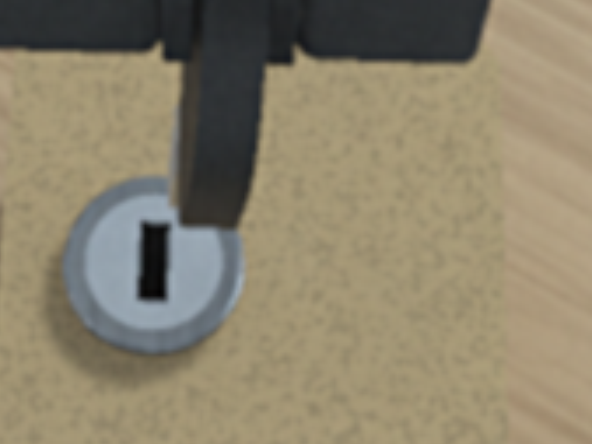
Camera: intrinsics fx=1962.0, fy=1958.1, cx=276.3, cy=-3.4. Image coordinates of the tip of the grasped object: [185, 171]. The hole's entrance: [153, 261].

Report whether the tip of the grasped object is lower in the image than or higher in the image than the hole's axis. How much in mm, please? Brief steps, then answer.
Tip at [185, 171], hole at [153, 261]
Gap along the axis ≈ 39.6 mm
Pushed straight in, it lands at [189, 278]
Its miss has a component of 16.9 px down in the image
Scale that way ≈ 9.8 px/mm
Offset = 16.9 / 9.8 = 1.7 mm
Answer: lower, 1.7 mm
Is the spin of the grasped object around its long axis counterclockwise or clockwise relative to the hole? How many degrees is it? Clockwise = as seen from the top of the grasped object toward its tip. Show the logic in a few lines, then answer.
Across its tip, its midline runs from [168, 171] to [201, 172]
Matched to the hole, that would run from [168, 171] to [201, 172]
So it's rolled about 0°
Answer: 0°
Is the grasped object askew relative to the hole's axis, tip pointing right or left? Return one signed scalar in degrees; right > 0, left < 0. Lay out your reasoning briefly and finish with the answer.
Tip at [185, 171]
30 mm back along its center line: [212, 51]
If it were straight, that would be at [180, 51]
The difference has a component of 32.2 px right
At about 14.92 px/mm, that's 32.2 / 14.92 = 2.2 mm
Its top leans asin(2.2 / 30) = 4° that way, so its tip points left
Answer: -4
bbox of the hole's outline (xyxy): [136, 221, 171, 302]
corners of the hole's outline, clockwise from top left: [140, 221], [171, 221], [167, 302], [136, 301]
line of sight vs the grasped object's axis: 16°
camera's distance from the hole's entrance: 19.9 cm
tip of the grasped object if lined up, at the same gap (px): [141, 151]
